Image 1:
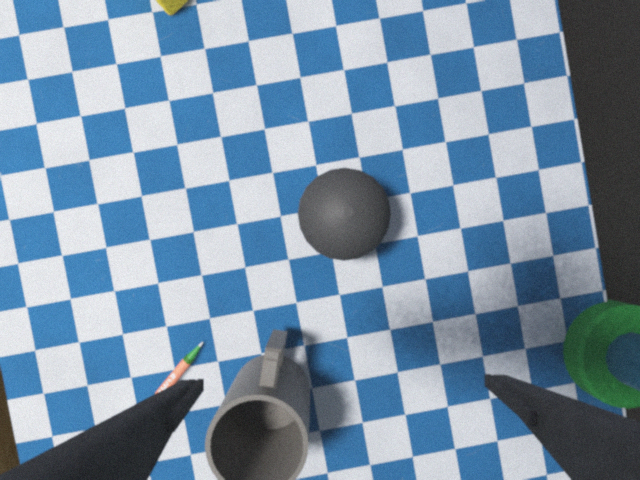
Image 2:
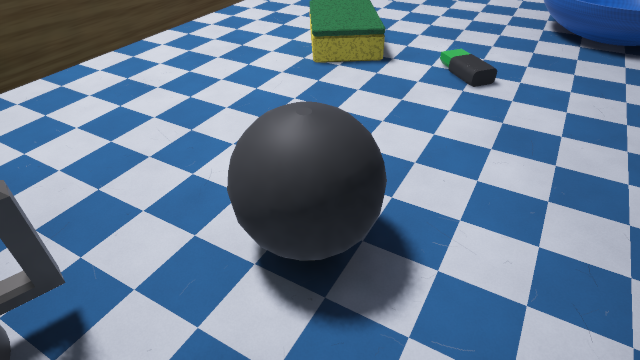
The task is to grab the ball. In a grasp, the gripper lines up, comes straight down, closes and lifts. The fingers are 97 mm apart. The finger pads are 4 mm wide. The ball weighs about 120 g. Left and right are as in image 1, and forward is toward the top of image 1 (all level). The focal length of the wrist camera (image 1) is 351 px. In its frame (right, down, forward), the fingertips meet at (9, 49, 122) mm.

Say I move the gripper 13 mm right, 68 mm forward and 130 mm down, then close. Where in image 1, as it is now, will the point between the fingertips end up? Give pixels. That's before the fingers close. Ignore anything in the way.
(348, 211)

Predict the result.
It slips out of the fingers as they lift.

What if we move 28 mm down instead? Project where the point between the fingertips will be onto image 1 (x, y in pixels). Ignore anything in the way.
(339, 354)

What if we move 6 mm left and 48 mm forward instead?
(326, 243)

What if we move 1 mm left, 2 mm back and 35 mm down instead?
(336, 354)
